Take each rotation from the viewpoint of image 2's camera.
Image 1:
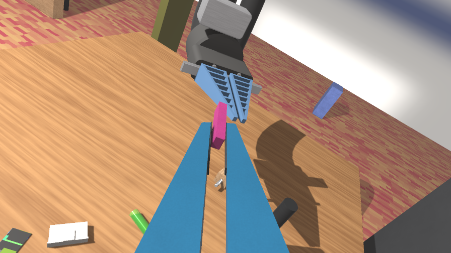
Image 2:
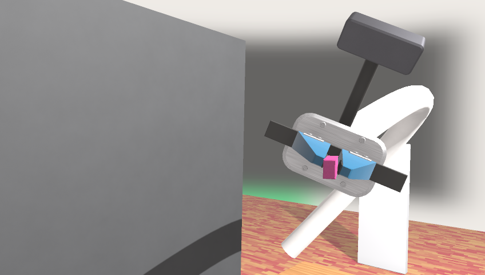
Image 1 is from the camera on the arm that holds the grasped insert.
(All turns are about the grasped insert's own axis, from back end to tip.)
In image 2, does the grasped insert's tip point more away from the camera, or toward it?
toward
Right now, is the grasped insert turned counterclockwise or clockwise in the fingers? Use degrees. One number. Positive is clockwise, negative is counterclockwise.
-21
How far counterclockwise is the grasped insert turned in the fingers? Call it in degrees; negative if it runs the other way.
21
